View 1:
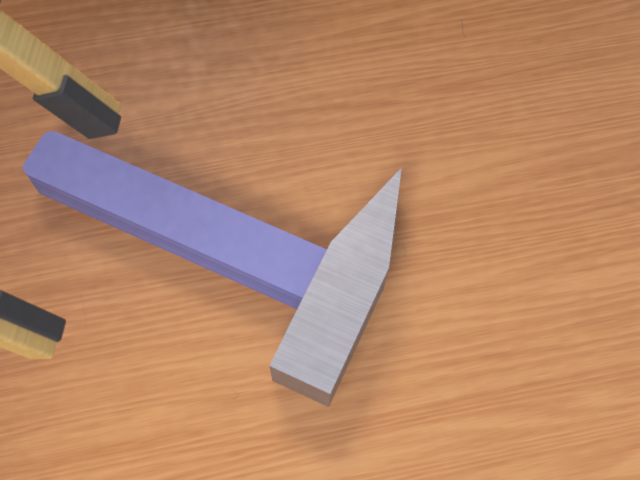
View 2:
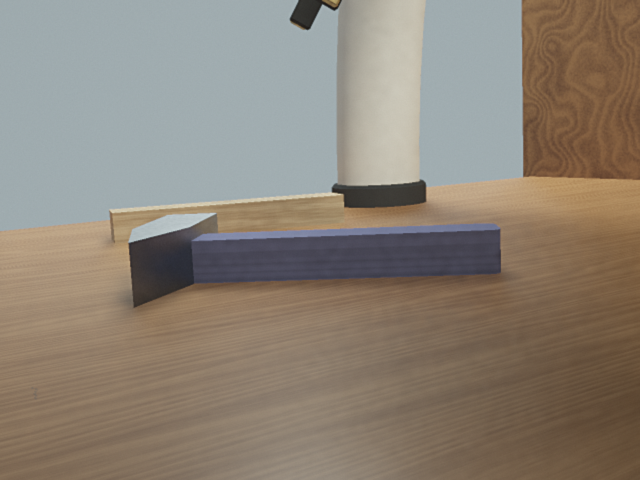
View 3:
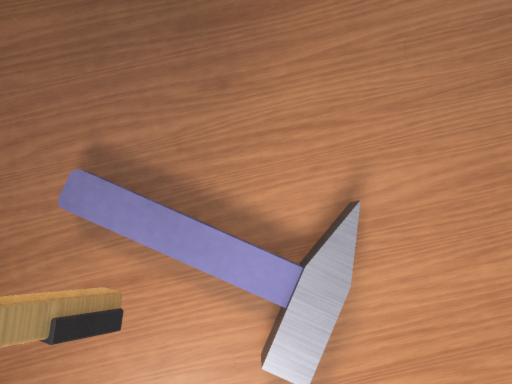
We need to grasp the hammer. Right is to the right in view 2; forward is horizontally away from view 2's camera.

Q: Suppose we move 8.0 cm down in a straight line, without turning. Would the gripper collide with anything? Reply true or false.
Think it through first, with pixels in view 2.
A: Path of the gripper's tip: [311, 15] to [318, 164]
Height above the table: 13.2 cm to 5.2 cm
Nothing is in the way.
Answer: false
